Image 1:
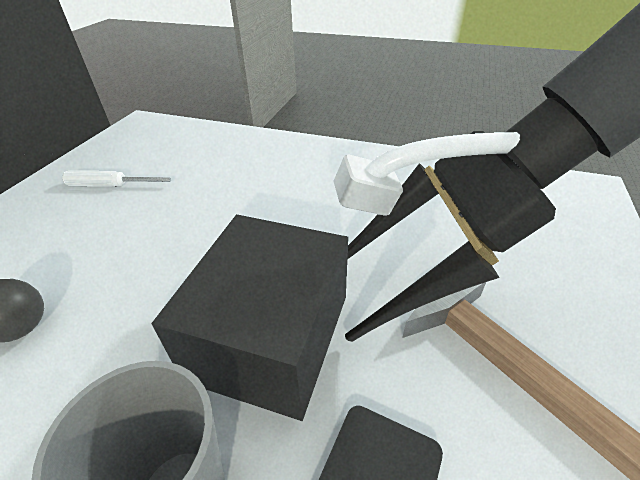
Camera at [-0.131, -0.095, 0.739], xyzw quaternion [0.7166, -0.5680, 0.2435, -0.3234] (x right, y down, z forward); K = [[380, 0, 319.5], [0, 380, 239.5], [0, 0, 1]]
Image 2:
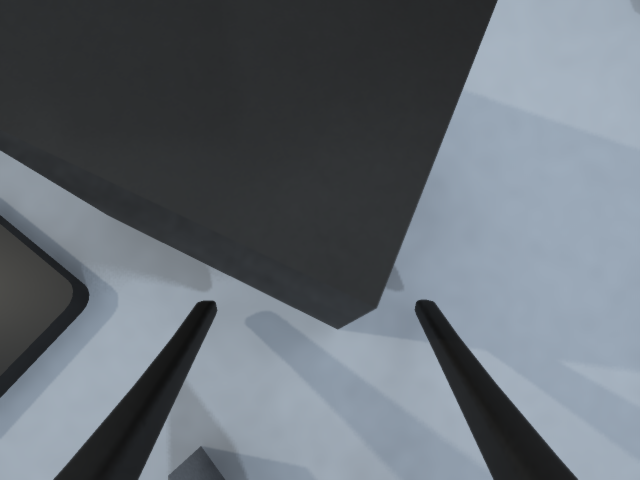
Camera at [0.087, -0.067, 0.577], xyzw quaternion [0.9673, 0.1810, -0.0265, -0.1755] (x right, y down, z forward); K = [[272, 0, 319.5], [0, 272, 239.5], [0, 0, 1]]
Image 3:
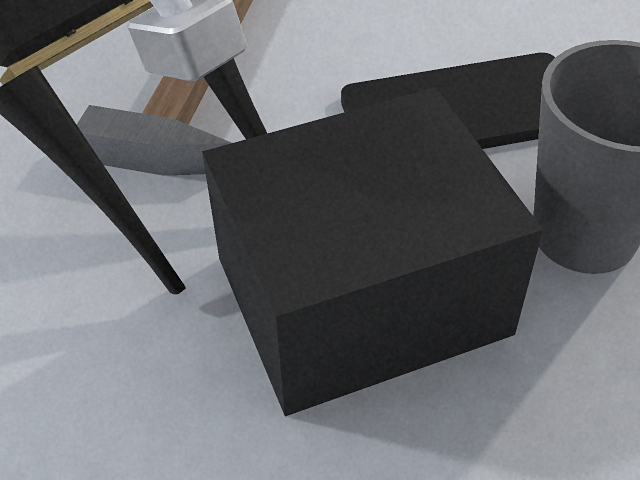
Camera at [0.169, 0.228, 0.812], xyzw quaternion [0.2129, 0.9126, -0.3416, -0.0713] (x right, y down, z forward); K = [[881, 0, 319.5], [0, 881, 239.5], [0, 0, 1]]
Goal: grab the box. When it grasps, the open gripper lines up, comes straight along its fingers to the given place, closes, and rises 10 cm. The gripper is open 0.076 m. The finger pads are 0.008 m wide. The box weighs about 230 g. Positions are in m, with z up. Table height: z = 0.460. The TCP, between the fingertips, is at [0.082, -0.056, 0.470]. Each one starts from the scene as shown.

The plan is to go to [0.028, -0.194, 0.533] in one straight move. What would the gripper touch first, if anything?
Nothing

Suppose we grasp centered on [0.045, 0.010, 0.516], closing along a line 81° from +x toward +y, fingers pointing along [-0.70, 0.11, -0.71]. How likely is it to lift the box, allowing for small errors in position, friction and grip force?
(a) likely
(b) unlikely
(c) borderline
b

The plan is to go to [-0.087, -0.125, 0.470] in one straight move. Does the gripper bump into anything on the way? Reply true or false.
true

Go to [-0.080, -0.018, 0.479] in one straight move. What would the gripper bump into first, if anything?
The box
